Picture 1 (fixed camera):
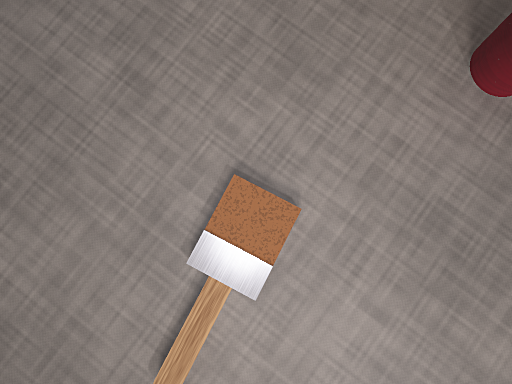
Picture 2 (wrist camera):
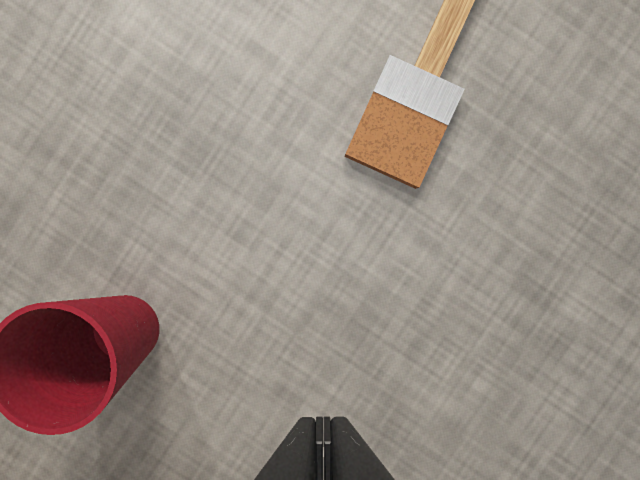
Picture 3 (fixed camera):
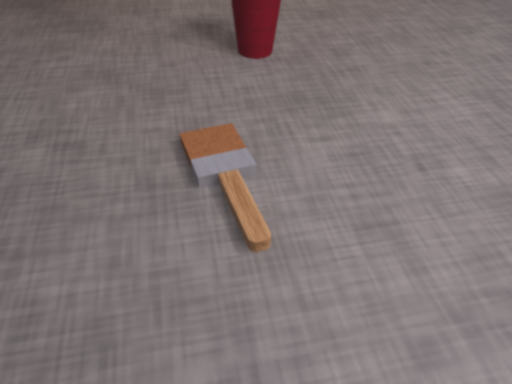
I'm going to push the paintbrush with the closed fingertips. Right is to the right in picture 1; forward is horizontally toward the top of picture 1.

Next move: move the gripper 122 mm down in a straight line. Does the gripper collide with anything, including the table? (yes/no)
no
